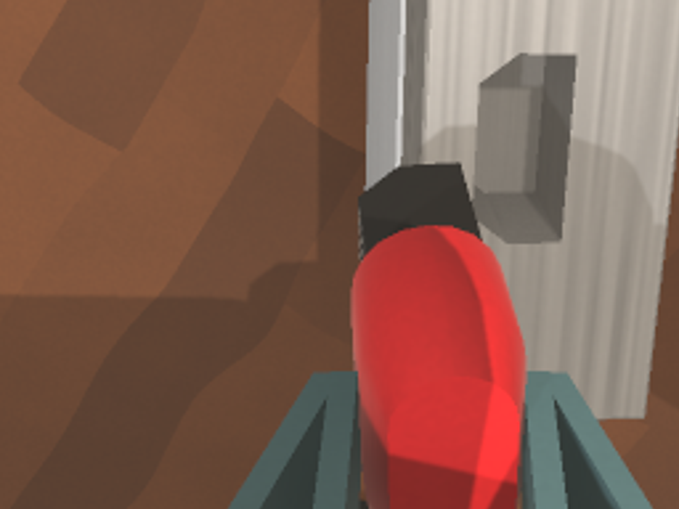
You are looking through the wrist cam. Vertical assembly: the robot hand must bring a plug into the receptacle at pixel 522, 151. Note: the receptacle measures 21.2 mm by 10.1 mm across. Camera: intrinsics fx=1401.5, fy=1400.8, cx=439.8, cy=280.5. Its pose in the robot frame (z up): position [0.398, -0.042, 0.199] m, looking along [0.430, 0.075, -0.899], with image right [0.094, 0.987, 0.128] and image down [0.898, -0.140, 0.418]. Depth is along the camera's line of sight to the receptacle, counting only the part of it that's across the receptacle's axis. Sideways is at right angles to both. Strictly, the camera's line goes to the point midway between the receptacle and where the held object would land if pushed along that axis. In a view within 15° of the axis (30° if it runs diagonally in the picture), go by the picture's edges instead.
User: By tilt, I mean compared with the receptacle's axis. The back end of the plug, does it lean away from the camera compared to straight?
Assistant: Yes
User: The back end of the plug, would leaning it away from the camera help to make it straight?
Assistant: No
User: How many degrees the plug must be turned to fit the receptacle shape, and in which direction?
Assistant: 3° clockwise
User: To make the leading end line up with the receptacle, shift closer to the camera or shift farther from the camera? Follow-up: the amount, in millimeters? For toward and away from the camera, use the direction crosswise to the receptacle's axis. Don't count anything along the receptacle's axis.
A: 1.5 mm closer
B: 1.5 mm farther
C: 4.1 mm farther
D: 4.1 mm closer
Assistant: A
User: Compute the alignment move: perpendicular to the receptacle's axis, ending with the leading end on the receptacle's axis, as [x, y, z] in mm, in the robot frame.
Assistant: [-5.2, 13.8, 0.0]
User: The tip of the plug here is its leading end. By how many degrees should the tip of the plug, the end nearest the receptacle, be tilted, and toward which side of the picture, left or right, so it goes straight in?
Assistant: 3° to the left
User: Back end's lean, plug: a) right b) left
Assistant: b
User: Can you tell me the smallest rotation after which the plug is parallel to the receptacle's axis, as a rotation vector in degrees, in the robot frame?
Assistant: [-1, -8, 0]
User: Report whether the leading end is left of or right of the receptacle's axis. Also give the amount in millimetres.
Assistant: Left, 14.7 mm
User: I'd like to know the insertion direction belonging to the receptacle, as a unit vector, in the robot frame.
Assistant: [0.00, 0.00, -1.00]
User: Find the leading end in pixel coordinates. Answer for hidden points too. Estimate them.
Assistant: (409, 257)
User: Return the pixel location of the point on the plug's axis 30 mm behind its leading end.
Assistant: (448, 451)
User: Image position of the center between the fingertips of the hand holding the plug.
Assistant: (440, 421)
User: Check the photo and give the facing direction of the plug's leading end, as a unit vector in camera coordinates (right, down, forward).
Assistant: [-0.12, -0.54, 0.83]
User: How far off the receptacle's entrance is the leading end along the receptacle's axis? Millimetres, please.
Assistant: 11.3 mm
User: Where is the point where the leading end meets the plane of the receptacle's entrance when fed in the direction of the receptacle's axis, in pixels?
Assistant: (398, 214)
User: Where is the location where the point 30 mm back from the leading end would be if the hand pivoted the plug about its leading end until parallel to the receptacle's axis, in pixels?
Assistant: (450, 408)
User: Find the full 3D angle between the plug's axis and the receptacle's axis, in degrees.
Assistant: 8 degrees
